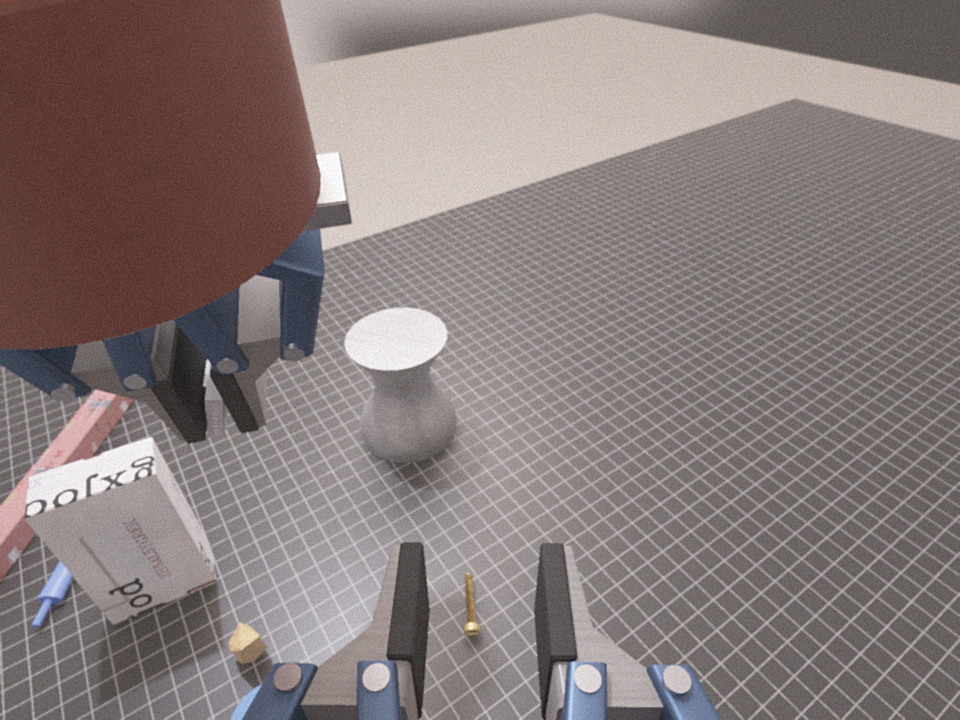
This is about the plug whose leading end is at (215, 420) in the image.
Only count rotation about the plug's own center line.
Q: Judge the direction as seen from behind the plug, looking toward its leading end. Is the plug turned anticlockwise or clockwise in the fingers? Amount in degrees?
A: Anticlockwise, 17°
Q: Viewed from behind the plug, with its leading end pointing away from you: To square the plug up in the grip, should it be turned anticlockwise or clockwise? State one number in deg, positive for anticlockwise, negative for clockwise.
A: -17
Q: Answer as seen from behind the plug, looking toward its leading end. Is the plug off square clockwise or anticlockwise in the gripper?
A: Anticlockwise
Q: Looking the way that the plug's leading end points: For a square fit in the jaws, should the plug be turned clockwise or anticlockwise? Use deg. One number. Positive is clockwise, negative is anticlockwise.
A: 17
